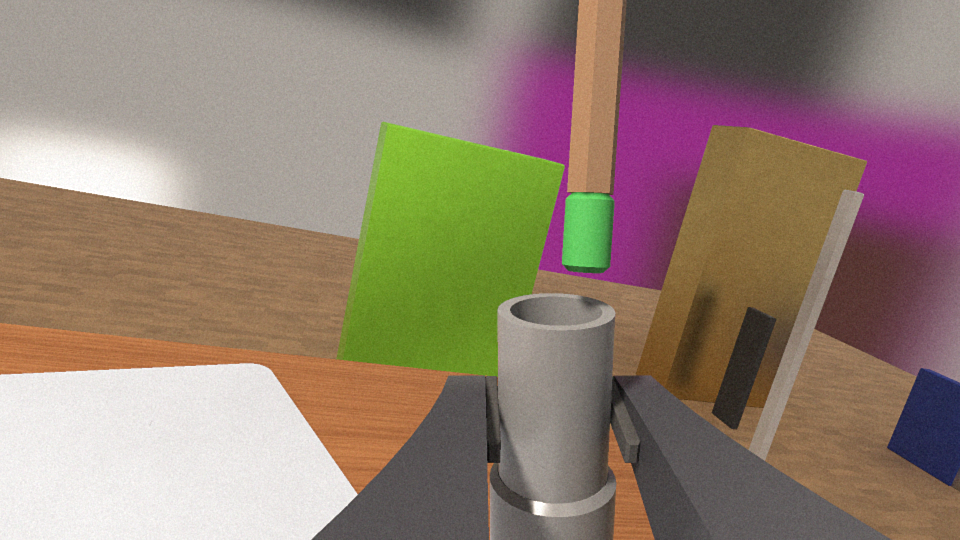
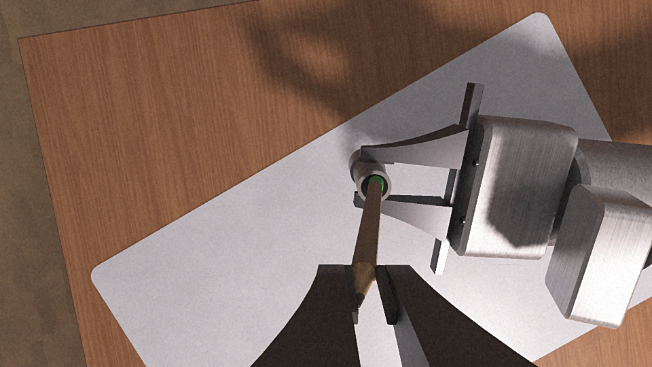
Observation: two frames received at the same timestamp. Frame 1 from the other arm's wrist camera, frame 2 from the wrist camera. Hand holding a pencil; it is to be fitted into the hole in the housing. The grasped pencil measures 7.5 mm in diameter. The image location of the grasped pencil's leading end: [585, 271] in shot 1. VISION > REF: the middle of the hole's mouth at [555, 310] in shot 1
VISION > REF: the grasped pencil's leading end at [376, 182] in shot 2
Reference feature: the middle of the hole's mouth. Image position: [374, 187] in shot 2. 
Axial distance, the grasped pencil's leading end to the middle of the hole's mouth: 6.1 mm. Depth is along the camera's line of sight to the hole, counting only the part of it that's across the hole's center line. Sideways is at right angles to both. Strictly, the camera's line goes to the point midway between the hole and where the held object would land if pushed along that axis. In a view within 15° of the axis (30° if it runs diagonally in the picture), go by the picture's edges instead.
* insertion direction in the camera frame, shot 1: [0.01, 0.97, 0.25]
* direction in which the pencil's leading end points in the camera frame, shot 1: [-0.05, 1.00, 0.08]
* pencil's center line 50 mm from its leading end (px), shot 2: [372, 211]
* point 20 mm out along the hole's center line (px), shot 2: [379, 200]
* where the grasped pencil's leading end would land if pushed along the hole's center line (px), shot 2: [374, 178]
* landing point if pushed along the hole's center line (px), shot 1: [584, 308]
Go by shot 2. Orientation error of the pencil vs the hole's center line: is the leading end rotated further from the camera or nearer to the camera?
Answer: further
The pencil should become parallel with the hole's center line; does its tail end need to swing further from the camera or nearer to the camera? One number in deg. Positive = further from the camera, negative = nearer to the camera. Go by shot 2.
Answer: 8
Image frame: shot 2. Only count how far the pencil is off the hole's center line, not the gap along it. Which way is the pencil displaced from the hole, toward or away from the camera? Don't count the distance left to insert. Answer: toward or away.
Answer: toward
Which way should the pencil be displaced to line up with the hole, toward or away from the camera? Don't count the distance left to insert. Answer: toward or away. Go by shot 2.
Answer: away
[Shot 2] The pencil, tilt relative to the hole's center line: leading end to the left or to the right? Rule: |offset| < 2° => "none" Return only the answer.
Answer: right
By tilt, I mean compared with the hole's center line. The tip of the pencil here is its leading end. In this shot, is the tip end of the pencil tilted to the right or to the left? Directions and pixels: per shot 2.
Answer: It's tilted to the right.
